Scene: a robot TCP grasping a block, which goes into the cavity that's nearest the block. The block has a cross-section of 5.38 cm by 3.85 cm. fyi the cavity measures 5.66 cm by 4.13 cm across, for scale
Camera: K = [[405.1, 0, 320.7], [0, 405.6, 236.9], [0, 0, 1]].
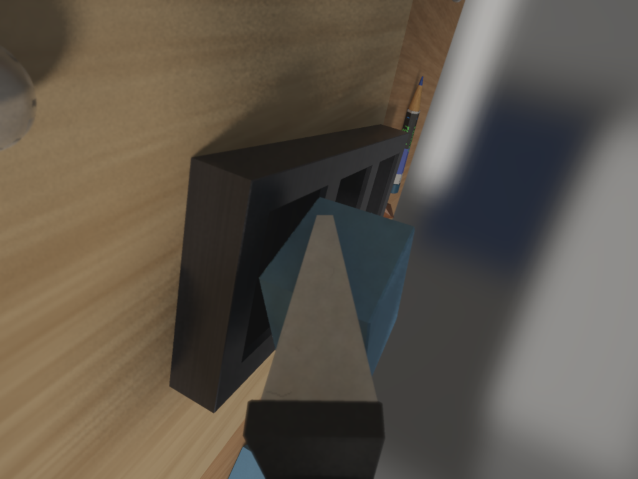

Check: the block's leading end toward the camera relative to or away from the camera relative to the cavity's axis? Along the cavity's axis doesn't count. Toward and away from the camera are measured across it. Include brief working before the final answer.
Leading end at (296, 284), cavity at (286, 270)
Gap along the axis ≈ 8.0 mm
Pushed straight in, it lands at (277, 276)
Its miss has a component of 5.5 px toward the camera
Scale that way ≈ 0.93 px/mm
Offset = 5.5 / 0.93 = 5.9 mm
Answer: Toward

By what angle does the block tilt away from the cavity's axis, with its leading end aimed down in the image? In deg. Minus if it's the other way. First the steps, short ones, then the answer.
Leading end at (296, 284)
30 mm back along its center line: (374, 315)
If it were straight, that would be at (373, 319)
The difference has a component of 4.0 px up in the image
At about 2.98 px/mm, that's 4.0 / 2.98 = 1.3 mm
Its tail end leans asin(1.3 / 30) = 2° that way, so its leading end points down in the image
Answer: 2

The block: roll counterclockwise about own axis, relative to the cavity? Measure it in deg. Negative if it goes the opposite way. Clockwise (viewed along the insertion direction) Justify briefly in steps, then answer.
Across its leading end, its midline runs from (269, 325) to (319, 249)
Matched to the cavity, that would run from (269, 307) to (318, 266)
So it's rolled about 26° counterclockwise
Answer: 26

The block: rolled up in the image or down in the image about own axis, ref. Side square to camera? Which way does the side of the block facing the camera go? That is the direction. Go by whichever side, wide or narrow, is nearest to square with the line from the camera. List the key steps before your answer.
Across its leading end, its midline runs from (269, 325) to (319, 249)
Square to the camera, that would run from (277, 333) to (315, 237)
So it's rolled about 32° up in the image
Answer: Up

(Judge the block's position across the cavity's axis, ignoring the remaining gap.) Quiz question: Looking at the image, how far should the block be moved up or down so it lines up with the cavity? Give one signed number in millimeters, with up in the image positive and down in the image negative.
+3.4 mm

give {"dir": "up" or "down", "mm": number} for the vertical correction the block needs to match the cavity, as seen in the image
{"dir": "up", "mm": 3.4}

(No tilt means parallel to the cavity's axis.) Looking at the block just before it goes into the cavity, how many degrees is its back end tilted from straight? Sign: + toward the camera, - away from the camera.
+2°

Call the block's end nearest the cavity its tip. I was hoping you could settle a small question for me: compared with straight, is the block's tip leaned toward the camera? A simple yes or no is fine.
No
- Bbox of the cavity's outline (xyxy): [245, 190, 325, 356]
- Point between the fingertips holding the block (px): (326, 277)
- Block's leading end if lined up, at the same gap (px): (305, 278)
